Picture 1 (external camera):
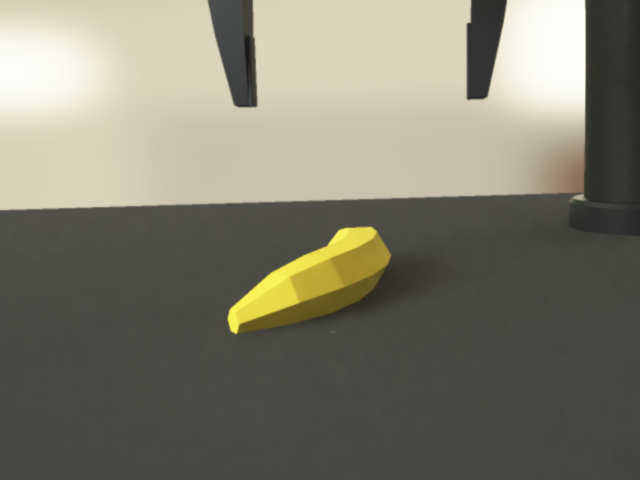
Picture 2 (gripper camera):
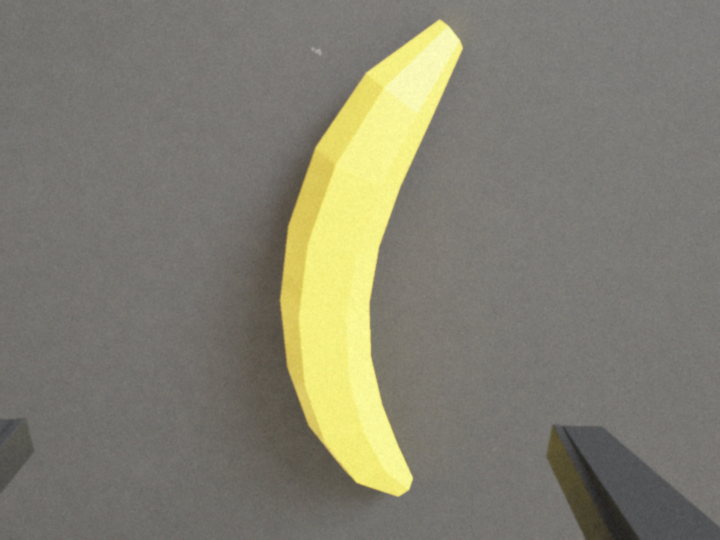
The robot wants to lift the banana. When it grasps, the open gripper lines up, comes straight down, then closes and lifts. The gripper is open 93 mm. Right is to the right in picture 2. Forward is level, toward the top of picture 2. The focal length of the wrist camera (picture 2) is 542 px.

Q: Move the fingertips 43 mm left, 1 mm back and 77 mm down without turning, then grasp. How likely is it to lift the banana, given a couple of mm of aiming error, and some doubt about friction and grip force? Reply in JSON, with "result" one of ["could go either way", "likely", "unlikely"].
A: {"result": "unlikely"}
